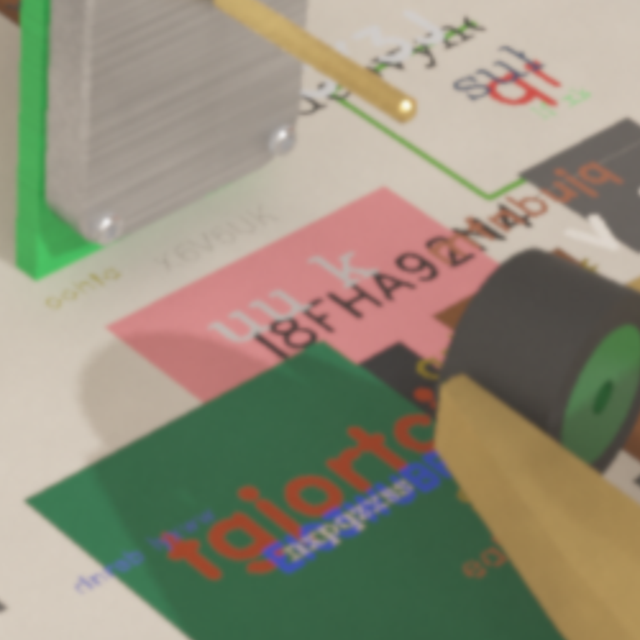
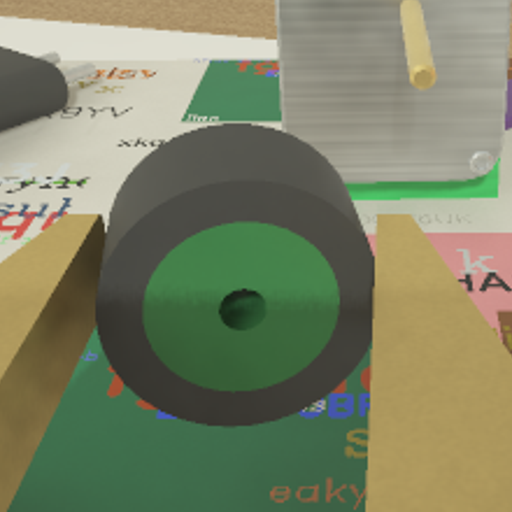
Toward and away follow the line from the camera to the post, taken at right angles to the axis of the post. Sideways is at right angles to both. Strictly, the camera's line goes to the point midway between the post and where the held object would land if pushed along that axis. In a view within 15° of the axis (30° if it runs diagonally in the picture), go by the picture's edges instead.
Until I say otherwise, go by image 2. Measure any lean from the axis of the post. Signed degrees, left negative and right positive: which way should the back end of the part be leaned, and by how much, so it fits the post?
-10°

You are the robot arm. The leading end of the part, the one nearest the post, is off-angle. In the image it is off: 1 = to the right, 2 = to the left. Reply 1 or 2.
2

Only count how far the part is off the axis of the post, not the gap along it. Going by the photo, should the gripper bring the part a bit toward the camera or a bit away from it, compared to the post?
A bit toward the camera, 7.2 mm.

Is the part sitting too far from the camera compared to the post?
Yes

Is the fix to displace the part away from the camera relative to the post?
No

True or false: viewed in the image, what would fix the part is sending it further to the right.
True

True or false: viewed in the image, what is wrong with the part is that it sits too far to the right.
False

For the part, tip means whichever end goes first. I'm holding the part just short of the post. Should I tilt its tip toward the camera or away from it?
Toward the camera.

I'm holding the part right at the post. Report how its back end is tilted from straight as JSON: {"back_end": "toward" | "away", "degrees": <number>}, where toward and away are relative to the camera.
{"back_end": "toward", "degrees": 3}
